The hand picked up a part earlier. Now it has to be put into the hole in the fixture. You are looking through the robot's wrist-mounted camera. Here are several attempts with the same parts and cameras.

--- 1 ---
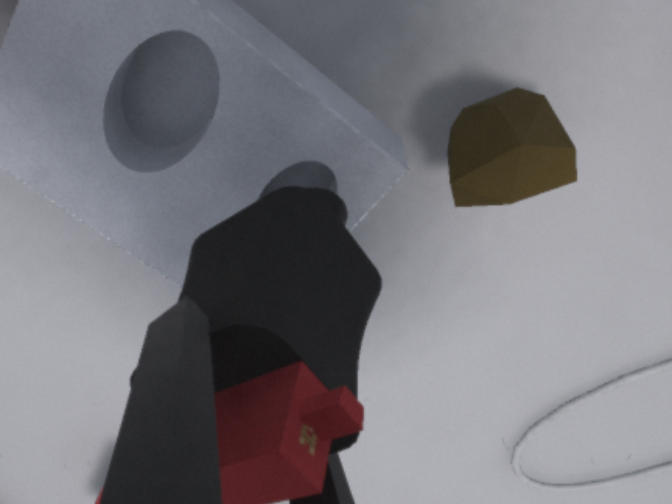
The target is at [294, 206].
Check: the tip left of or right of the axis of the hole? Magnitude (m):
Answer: right, 0.0016 m
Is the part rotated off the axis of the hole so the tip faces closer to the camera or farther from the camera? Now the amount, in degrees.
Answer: closer, 10°
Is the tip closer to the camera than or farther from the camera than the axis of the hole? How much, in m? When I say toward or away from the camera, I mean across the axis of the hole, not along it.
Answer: closer, 0.0022 m
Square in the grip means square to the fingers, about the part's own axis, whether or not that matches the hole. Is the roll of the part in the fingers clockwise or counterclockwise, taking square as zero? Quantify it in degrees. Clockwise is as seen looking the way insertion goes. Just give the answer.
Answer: 0°

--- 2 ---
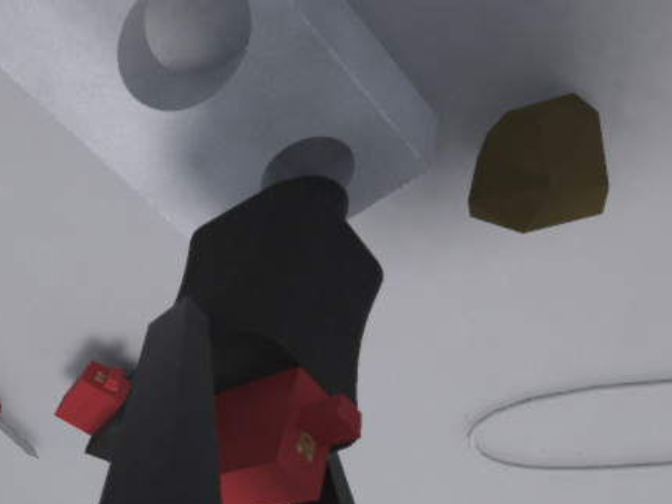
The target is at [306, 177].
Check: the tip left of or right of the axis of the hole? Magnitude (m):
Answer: right, 0.0010 m
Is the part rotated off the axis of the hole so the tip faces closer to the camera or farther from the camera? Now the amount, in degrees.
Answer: closer, 1°
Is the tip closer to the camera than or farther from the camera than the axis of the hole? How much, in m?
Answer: farther, 0.0018 m
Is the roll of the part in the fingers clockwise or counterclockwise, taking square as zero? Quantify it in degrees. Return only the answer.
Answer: 0°

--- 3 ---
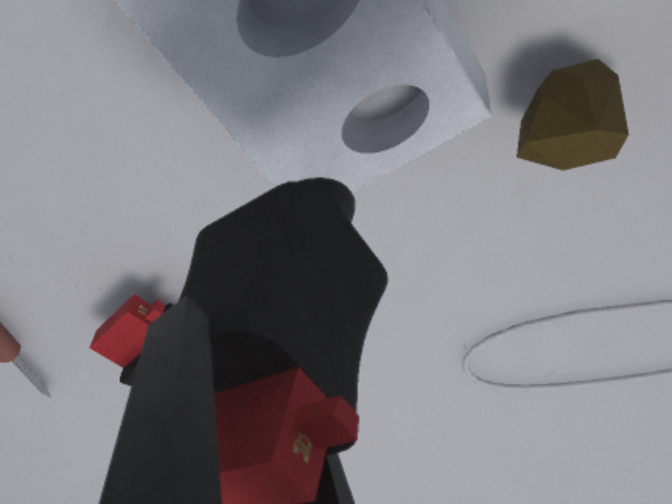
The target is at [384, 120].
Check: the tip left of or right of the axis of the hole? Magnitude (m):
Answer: left, 0.0171 m
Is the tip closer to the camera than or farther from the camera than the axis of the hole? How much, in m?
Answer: closer, 0.0073 m
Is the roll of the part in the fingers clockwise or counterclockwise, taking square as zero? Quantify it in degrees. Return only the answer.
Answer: 0°
